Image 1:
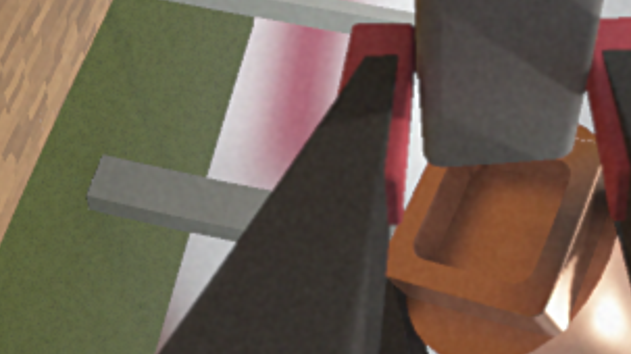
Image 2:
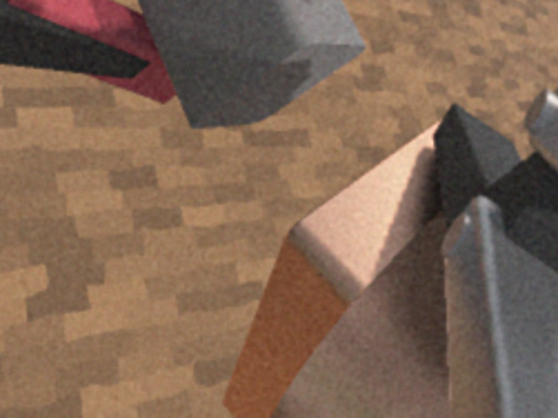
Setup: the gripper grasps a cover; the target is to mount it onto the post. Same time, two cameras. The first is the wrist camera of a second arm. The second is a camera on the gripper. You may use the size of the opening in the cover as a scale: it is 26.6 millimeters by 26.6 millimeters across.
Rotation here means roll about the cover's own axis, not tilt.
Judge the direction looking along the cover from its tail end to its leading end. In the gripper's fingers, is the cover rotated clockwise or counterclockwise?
Counterclockwise
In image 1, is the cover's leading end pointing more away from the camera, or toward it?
Toward
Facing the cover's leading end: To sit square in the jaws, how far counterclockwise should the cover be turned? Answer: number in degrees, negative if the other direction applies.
29
